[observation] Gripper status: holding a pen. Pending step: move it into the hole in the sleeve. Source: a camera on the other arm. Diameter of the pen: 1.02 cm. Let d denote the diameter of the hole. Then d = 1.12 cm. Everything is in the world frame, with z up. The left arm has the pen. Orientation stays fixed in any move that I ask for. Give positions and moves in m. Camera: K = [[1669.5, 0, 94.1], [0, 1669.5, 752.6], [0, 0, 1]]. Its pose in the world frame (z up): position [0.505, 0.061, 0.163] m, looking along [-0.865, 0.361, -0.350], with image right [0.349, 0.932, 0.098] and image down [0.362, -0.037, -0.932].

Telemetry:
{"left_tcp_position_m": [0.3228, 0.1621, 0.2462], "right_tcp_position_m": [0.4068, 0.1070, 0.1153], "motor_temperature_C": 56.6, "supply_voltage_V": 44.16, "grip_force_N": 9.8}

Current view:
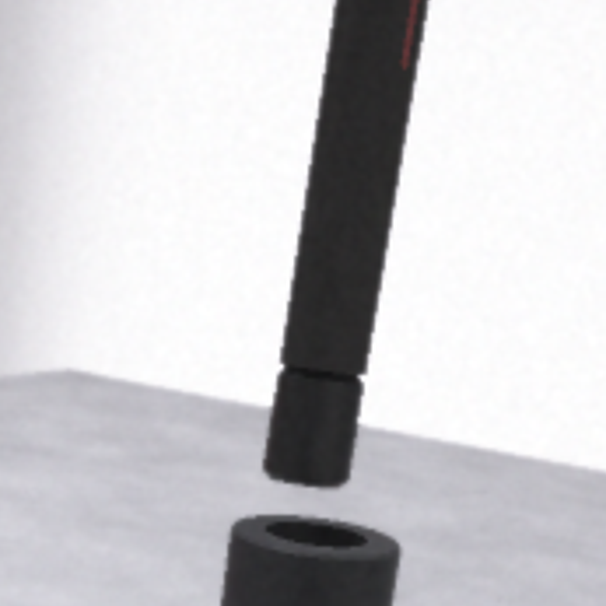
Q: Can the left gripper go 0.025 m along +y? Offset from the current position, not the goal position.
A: [0.0000, 0.0250, 0.0000]
